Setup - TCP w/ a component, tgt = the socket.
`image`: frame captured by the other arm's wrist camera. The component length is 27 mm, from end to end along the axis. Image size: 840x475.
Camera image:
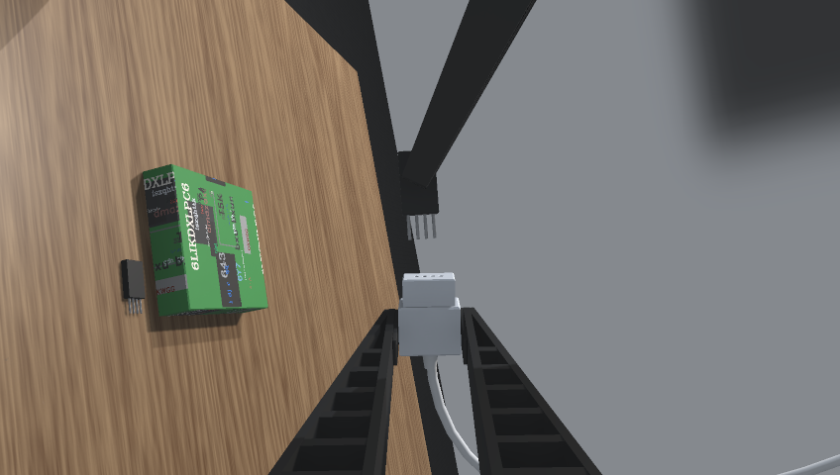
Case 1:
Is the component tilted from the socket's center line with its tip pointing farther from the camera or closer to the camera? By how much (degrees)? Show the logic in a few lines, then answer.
If it were straight, the component would be seen about 79° from end-on
It's seen about 94° from end-on
Its rear end leans 94 - 79 = 15° farther from the camera, so its tip points closer to the camera
Final answer: closer, 15 degrees

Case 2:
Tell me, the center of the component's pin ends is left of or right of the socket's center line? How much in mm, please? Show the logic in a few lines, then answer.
Tip at (422, 238), socket at (428, 276)
Gap along the axis ≈ 12.0 mm
Pushed straight in, it lands at (423, 277)
Its miss has a component of 5.3 px left
Scale that way ≈ 3.25 px/mm
Offset = 5.3 / 3.25 = 1.6 mm
Final answer: left, 1.6 mm

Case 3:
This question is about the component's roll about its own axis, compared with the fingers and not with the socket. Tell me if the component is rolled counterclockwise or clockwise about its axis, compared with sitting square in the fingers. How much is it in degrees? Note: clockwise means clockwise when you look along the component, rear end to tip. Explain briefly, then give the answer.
Across its tip, its midline runs from (408, 239) to (436, 237)
Square in the fingers, that would run from (408, 239) to (436, 237)
So it's rolled about 0°
Final answer: 0 degrees

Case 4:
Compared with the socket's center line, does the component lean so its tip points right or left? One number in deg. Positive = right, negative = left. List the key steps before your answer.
Tip at (422, 238)
10 mm back along its center line: (420, 206)
If it were straight, that would be at (421, 206)
The difference has a component of 1.7 px left
At about 3.31 px/mm, that's 1.7 / 3.31 = 0.5 mm
Its rear end leans asin(0.5 / 10) = 3° that way, so its tip points right
Final answer: 3

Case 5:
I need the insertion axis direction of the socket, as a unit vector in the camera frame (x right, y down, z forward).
[0.02, 0.98, 0.19]

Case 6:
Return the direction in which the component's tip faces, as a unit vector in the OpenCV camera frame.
[0.07, 1.00, -0.06]

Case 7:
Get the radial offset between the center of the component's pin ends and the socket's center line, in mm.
1.9 mm
